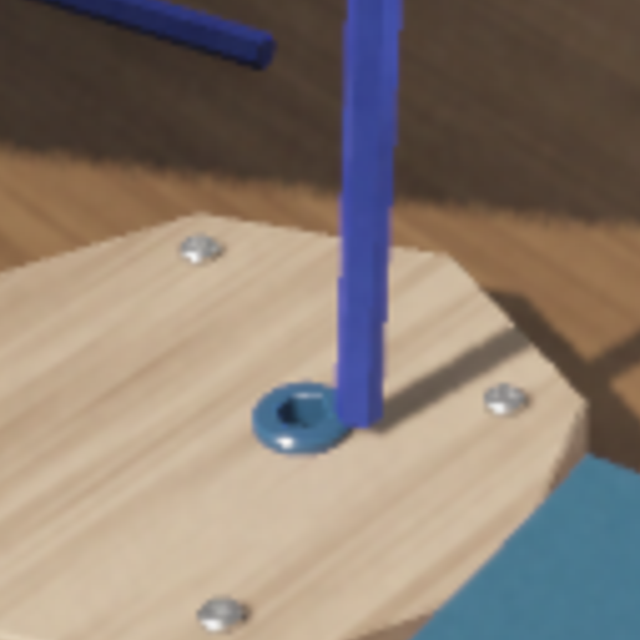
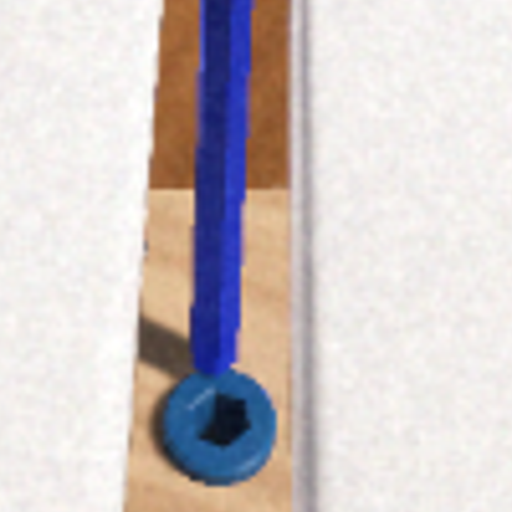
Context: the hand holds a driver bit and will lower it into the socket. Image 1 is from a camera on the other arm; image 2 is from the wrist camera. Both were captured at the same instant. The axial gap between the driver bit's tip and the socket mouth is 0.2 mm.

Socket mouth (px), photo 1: (303, 410)
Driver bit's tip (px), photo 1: (358, 416)
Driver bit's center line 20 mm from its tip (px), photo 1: (365, 236)
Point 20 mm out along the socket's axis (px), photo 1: (293, 229)
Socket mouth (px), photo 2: (219, 417)
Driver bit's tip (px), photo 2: (213, 356)
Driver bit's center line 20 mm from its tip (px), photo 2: (220, 166)
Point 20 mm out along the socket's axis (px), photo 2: (230, 235)
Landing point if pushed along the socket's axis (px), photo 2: (213, 358)
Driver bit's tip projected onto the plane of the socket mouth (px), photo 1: (358, 418)
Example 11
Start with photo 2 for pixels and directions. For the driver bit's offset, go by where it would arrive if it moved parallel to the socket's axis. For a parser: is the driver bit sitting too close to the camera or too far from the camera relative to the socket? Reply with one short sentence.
It is too far from the camera.
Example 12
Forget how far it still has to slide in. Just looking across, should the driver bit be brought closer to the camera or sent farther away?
closer
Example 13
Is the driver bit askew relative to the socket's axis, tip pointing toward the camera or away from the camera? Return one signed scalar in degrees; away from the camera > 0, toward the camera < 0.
-3
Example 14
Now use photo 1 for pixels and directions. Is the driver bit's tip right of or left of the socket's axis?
Right
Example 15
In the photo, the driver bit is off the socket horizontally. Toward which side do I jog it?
The left side
